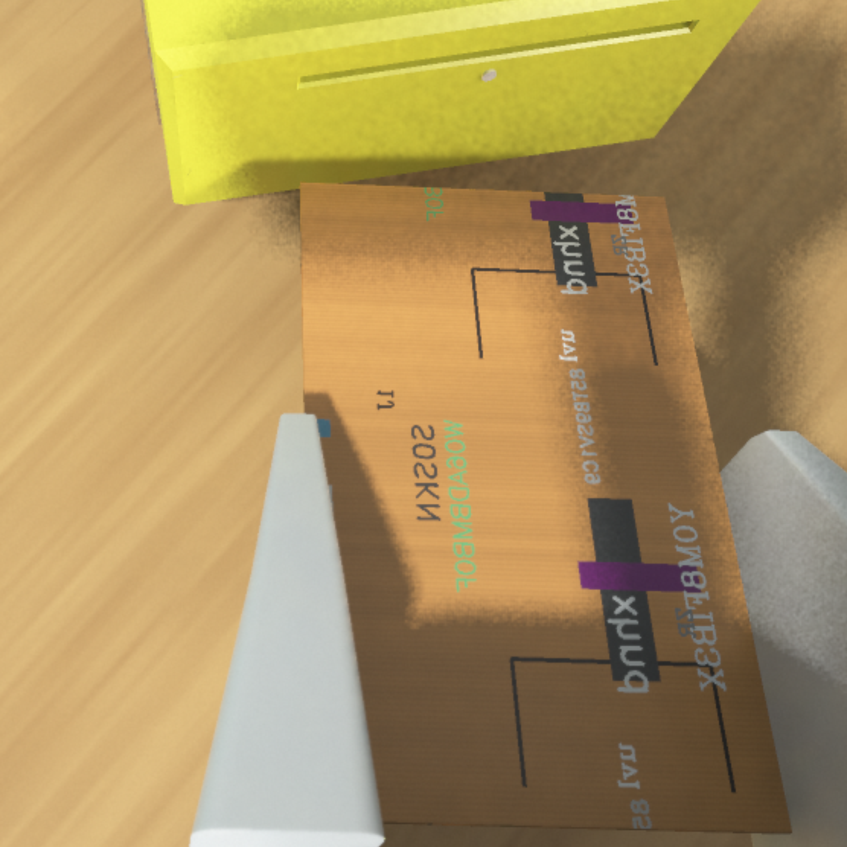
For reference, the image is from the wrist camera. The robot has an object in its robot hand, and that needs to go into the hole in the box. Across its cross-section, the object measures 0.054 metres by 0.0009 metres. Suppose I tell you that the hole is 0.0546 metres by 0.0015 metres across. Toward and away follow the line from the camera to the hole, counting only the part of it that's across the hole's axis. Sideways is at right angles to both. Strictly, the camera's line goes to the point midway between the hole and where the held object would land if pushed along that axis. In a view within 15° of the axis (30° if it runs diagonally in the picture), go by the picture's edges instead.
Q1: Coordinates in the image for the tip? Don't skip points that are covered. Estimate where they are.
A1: [482, 190]

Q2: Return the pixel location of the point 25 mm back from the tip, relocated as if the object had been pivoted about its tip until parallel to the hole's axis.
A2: [522, 346]

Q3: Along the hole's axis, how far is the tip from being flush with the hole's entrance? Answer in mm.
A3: 13.2 mm

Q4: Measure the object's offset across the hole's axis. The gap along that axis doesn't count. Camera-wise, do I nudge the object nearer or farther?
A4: nearer

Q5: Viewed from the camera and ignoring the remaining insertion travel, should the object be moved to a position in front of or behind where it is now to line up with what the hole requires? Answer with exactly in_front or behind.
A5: in_front

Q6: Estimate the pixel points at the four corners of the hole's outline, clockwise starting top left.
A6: [307, 78], [688, 23], [683, 31], [306, 85]

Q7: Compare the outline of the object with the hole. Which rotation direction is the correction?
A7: Counterclockwise

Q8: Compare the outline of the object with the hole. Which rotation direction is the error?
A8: Clockwise

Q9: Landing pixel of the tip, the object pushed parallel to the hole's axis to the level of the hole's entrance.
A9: [462, 114]

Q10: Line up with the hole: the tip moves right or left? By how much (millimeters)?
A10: 6.5 mm right

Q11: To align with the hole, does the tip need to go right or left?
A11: right

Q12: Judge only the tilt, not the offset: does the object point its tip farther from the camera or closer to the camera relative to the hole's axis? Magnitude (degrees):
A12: 9° farther

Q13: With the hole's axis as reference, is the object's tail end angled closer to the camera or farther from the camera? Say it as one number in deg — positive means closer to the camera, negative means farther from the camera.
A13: +9

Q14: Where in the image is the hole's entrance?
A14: [496, 54]

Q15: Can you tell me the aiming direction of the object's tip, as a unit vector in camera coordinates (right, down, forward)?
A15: [0.03, -0.93, 0.36]

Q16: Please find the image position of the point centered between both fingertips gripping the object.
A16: [516, 461]

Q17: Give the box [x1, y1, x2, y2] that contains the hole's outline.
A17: [306, 23, 688, 85]
